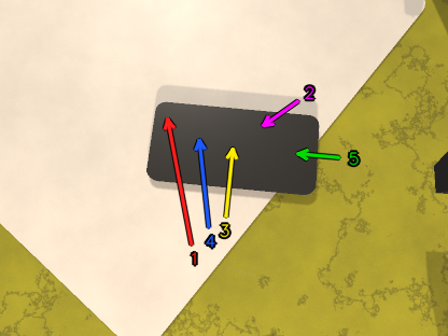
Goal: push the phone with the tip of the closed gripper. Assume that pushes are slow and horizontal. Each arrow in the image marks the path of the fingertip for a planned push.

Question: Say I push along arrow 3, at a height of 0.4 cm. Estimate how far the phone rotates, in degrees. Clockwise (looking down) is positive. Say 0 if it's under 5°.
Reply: 0
